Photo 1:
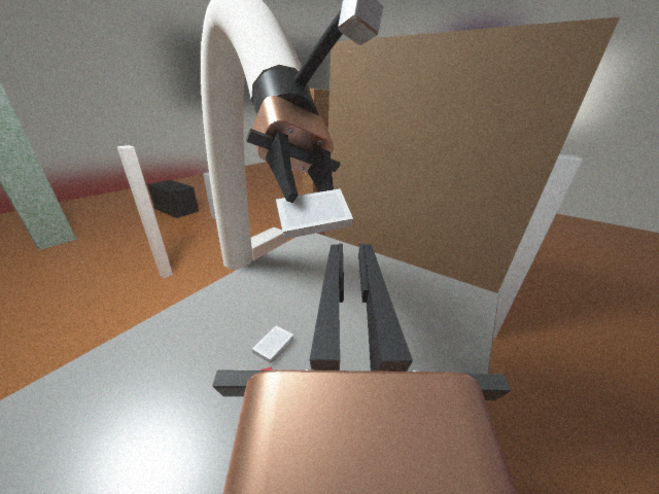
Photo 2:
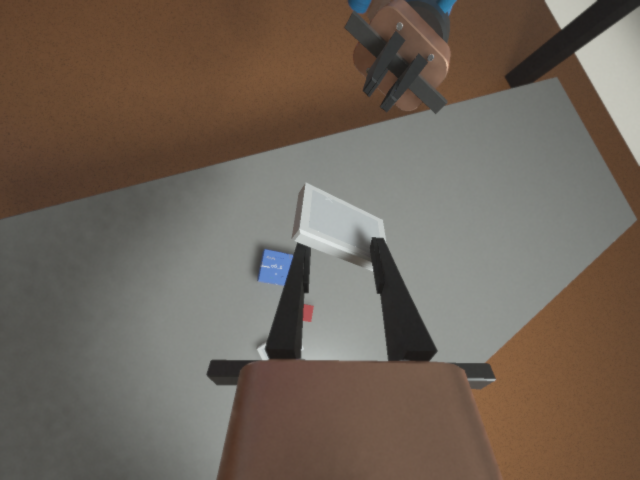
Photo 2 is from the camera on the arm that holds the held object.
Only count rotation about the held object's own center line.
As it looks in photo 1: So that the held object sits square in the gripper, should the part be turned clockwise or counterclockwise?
clockwise

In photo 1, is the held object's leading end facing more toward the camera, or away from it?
toward

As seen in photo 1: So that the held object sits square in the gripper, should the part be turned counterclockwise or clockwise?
clockwise
